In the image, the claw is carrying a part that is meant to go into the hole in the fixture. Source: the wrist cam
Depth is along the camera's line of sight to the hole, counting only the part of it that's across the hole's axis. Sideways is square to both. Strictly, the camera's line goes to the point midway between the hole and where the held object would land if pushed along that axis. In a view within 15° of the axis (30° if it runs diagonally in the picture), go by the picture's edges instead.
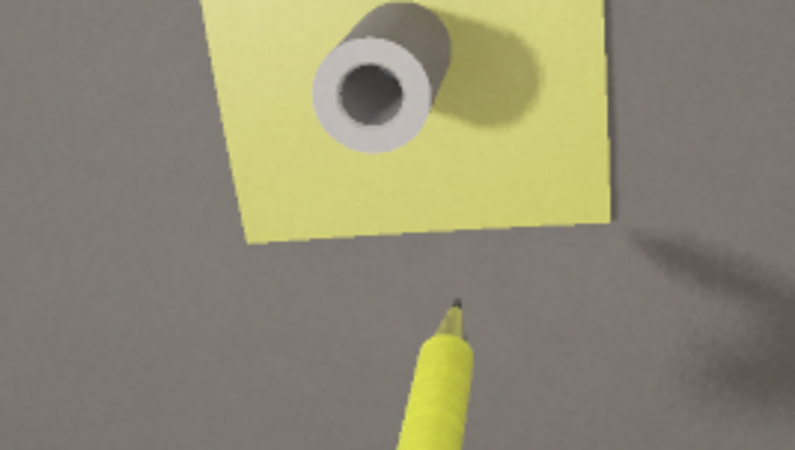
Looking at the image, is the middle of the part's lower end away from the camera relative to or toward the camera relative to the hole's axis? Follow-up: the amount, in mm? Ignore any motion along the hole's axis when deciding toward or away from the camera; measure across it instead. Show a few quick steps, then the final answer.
Leading end at (457, 300), hole at (370, 96)
Gap along the axis ≈ 23.6 mm
Pushed straight in, it lands at (467, 248)
Its miss has a component of 110.5 px away from the camera
Scale that way ≈ 4.37 px/mm
Offset = 110.5 / 4.37 = 25.3 mm
Answer: Away, 25.3 mm
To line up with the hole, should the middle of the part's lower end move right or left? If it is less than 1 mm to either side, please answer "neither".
Left
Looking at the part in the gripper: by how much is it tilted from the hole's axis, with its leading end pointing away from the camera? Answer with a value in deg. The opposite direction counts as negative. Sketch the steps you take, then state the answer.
Leading end at (457, 300)
30 mm back along its center line: (441, 384)
If it were straight, that would be at (441, 384)
The difference has a component of 0.0 px away from the camera
At about 4.91 px/mm, that's 0.0 / 4.91 = 0.0 mm
Its rear end leans asin(0.0 / 30) = 0° that way
Answer: 0
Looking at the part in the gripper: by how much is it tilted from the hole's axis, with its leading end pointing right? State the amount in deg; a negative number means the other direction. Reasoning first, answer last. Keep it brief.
Leading end at (457, 300)
30 mm back along its center line: (441, 384)
If it were straight, that would be at (441, 384)
The difference has a component of 0.0 px right
At about 5.88 px/mm, that's 0.0 / 5.88 = 0.0 mm
Its rear end leans asin(0.0 / 30) = 0° that way
Answer: 0
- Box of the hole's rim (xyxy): [339, 65, 402, 126]
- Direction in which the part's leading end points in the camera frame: [0.02, -0.53, 0.85]
